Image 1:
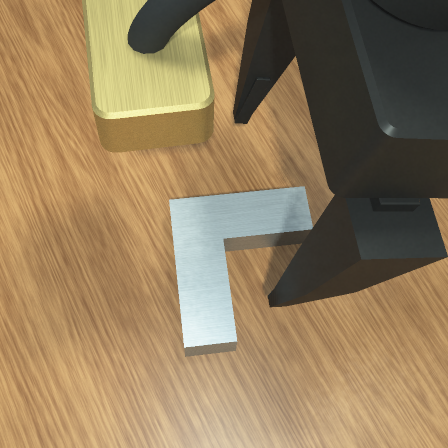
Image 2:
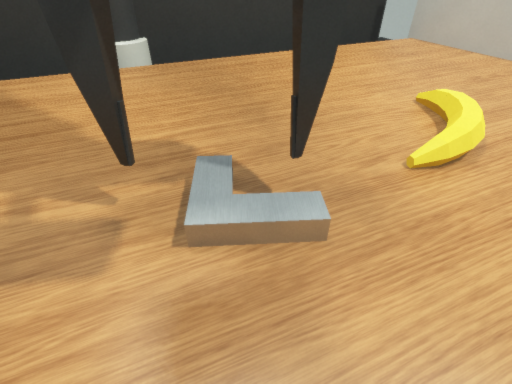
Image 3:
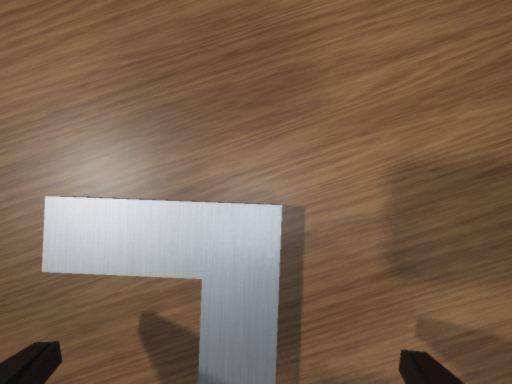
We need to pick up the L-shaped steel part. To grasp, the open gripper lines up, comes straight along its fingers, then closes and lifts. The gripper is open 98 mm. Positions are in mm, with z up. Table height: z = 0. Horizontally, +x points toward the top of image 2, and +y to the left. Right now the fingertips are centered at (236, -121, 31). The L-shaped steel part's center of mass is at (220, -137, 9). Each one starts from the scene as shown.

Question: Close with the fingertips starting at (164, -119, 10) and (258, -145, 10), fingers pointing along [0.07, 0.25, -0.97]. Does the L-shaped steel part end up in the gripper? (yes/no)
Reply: yes

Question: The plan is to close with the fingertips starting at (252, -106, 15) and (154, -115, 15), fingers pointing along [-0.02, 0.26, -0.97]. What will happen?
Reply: A finger hits the L-shaped steel part on the way in.

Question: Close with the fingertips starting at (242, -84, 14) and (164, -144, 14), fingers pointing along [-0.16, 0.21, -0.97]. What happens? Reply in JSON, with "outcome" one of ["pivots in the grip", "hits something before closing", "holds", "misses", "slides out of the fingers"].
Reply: {"outcome": "slides out of the fingers"}

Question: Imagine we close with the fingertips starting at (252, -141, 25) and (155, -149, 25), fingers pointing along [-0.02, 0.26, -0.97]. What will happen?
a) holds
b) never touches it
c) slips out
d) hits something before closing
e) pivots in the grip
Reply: b

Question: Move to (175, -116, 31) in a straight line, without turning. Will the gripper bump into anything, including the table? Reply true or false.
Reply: false

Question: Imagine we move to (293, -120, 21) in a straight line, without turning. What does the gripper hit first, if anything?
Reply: Nothing

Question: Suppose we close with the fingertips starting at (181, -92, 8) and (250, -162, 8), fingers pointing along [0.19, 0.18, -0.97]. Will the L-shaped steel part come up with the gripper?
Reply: Yes.

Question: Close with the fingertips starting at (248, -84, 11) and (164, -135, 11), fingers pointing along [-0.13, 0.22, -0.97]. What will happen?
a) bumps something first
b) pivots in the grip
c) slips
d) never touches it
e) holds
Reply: c

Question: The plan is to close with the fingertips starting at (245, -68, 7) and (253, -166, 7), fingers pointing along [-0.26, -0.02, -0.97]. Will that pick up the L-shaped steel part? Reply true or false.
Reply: true

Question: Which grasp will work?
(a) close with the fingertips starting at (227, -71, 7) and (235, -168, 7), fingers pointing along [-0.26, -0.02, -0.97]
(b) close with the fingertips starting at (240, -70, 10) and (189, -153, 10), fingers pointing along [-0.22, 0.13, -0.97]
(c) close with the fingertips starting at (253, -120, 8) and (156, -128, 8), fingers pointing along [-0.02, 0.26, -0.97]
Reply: (a)
